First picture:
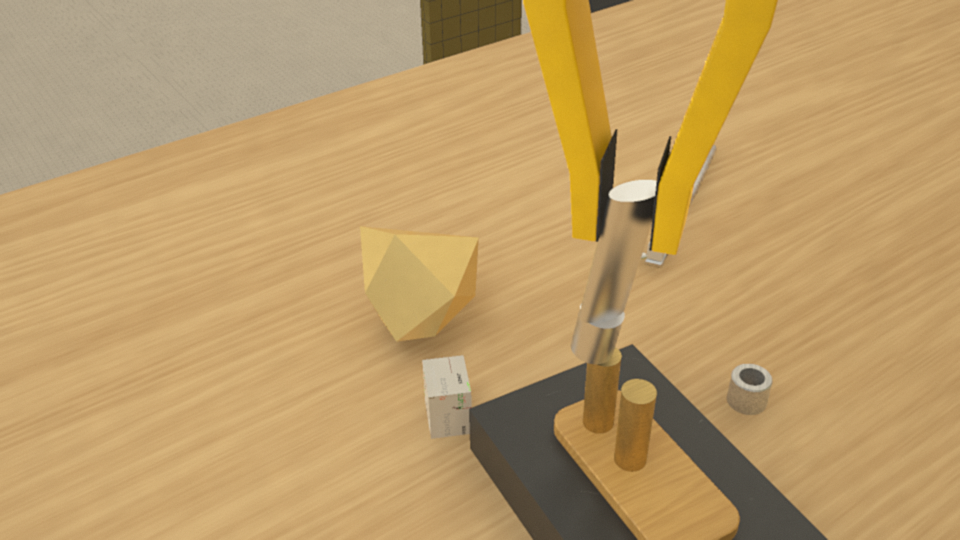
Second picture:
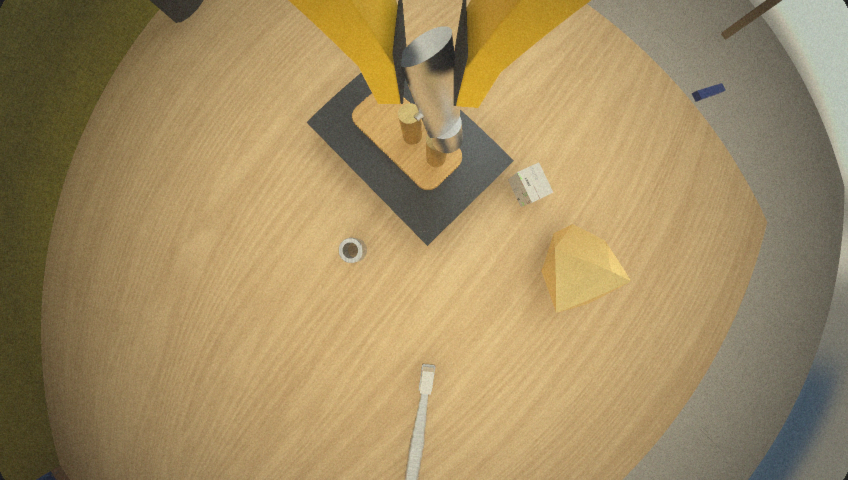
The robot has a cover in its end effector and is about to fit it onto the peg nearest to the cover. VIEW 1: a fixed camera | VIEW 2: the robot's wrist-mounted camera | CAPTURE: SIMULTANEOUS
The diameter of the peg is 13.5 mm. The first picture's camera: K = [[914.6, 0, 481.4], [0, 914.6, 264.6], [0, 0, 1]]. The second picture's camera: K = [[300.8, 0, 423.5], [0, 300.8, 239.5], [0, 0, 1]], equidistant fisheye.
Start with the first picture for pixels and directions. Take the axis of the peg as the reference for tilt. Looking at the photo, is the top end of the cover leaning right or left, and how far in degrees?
Right, 8°

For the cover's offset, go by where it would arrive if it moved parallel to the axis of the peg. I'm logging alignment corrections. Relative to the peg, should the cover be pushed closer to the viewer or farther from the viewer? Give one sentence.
It should be pushed closer to the viewer.

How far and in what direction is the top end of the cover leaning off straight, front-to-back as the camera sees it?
4° toward the camera

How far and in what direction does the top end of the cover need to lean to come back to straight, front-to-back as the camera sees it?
4° away from the camera

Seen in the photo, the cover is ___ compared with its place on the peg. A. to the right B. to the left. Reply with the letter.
B

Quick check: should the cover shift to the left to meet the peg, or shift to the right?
It should shift to the right.
